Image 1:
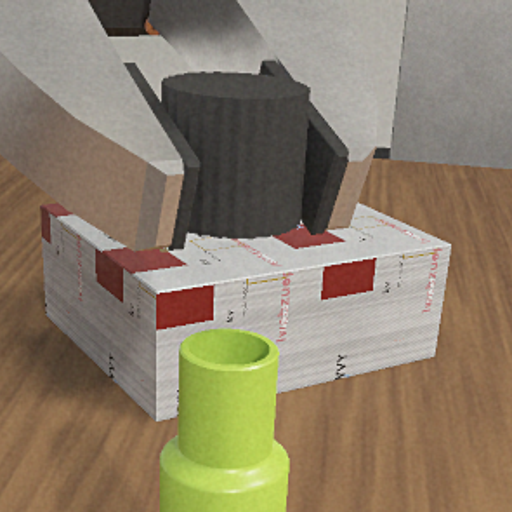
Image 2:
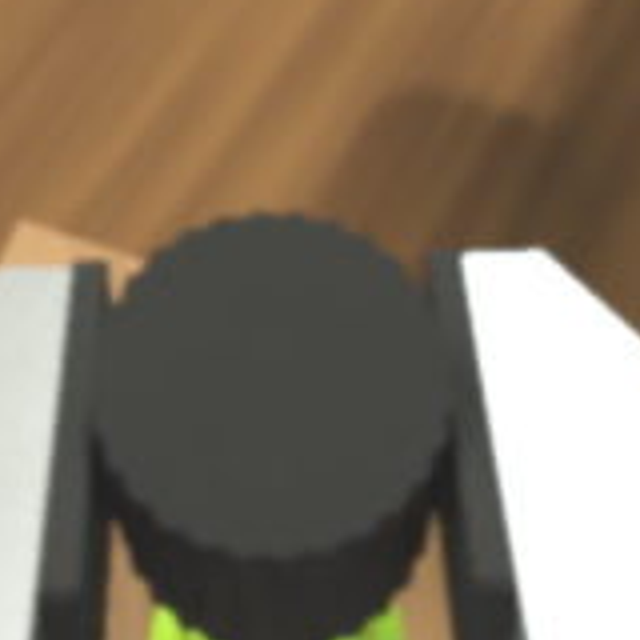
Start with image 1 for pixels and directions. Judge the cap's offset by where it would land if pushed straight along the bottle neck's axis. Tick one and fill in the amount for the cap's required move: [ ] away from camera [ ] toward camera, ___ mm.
Toward camera, 1.0 mm
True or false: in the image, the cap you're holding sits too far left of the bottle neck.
True
